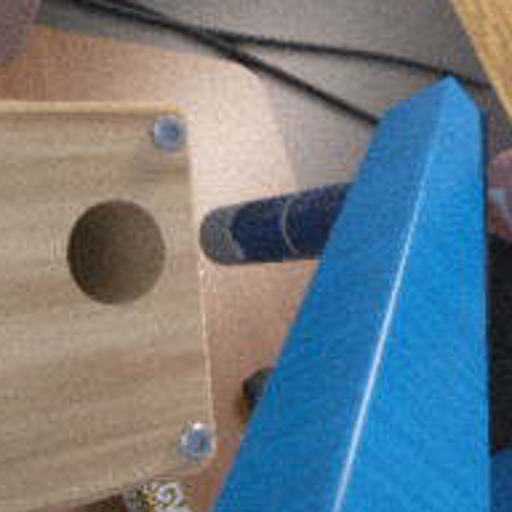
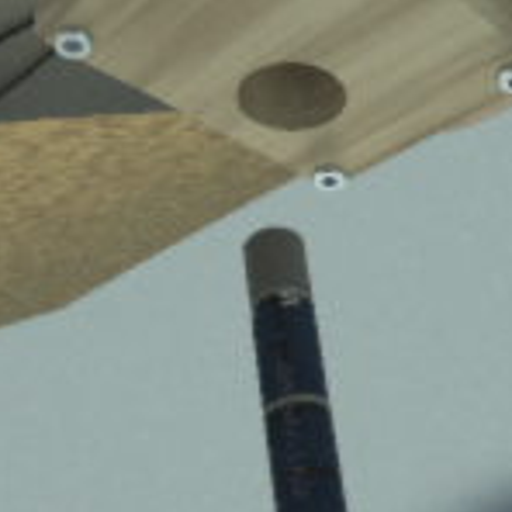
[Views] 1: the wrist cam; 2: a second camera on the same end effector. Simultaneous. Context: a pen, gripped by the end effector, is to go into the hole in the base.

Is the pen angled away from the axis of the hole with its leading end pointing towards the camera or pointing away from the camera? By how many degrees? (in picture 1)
Away, 10.1°

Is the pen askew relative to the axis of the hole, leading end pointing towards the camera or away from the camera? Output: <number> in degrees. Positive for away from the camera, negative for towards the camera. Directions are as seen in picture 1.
10.1

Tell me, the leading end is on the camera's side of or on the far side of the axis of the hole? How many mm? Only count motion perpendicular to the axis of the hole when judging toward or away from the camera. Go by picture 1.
Far side, 4.5 mm

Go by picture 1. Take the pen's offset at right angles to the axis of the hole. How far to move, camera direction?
4.5 mm toward the camera.

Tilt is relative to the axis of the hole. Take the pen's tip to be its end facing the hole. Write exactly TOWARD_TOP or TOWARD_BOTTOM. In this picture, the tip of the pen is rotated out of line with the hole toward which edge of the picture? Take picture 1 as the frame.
TOWARD_BOTTOM

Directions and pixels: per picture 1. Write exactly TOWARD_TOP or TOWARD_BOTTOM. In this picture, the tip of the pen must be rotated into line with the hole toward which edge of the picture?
TOWARD_TOP
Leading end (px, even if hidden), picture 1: [224, 236]
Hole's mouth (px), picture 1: [117, 252]
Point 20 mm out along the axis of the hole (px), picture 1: [186, 248]
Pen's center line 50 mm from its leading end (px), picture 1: [412, 210]
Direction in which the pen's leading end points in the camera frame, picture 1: [-0.60, 0.08, 0.79]
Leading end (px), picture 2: [272, 240]
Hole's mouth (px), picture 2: [291, 98]
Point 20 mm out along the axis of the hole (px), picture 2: [288, 208]
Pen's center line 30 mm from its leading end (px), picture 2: [299, 429]
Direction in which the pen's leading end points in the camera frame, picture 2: [-0.15, -0.90, 0.42]
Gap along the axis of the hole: 22.9 mm
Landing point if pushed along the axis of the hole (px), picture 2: [277, 114]
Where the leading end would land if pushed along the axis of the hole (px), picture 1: [143, 242]

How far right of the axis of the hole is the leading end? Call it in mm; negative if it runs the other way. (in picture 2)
-2.0
